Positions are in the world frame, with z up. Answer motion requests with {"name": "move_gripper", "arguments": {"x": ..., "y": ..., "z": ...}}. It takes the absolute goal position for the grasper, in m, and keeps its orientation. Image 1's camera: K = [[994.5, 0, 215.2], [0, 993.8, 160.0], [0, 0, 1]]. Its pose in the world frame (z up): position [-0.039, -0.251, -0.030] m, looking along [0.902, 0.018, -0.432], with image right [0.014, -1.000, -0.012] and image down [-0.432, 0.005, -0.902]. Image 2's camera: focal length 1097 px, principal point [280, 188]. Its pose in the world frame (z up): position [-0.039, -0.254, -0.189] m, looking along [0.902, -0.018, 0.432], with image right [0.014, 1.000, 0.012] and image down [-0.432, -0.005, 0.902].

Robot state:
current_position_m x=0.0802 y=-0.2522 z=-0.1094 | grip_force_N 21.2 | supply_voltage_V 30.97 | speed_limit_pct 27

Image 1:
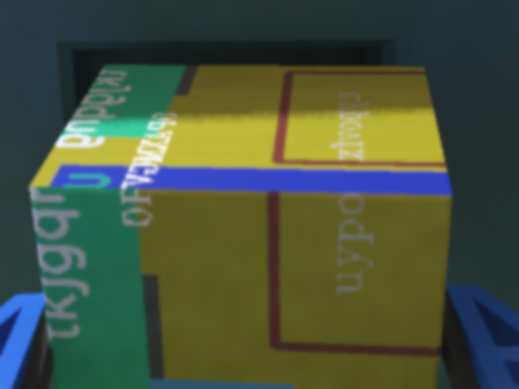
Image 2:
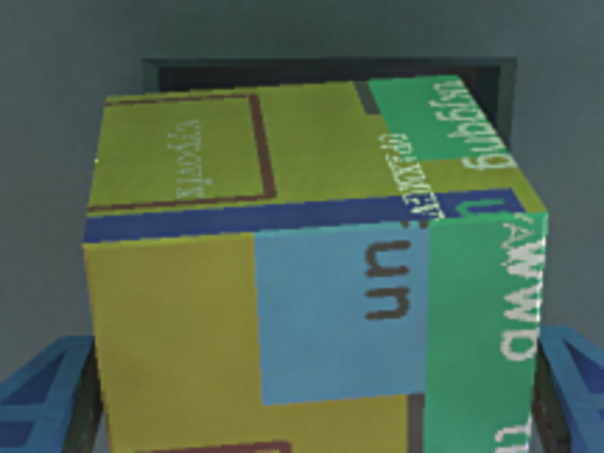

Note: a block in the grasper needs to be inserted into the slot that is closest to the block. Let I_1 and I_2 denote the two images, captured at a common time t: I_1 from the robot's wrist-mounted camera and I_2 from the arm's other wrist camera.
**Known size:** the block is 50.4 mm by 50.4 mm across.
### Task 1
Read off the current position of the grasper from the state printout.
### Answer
x=0.0802 y=-0.2522 z=-0.1094
